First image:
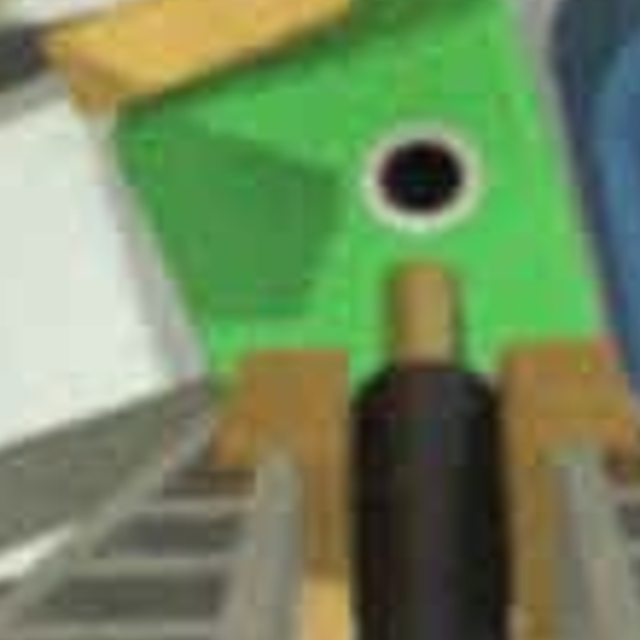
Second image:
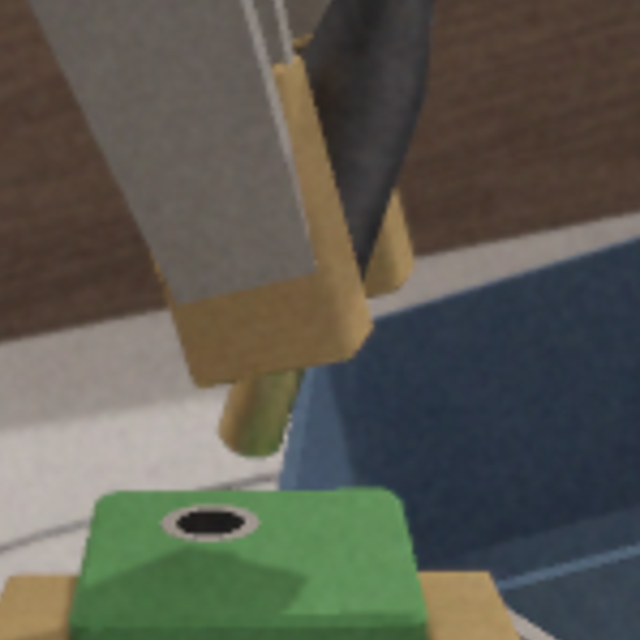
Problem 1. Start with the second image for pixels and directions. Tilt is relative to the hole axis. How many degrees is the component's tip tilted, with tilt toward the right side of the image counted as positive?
-16°
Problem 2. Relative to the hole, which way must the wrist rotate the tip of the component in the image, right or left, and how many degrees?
Right, 16 degrees
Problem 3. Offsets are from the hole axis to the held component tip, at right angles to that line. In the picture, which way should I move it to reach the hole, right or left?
left
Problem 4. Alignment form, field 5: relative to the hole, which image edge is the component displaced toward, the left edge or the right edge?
Right edge
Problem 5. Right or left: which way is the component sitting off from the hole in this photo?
right
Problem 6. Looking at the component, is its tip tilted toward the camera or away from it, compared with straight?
away
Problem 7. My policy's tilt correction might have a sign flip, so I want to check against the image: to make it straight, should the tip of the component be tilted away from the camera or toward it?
The tip should be tilted toward the camera.
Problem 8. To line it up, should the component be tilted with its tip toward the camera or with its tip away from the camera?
Tilt it 7° with its tip toward the camera.
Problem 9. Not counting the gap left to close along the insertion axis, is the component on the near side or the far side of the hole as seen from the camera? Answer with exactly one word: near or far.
near
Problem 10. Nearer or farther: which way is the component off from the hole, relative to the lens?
Nearer
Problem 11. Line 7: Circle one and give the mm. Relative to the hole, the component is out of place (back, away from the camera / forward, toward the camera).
Forward, toward the camera, 1 mm
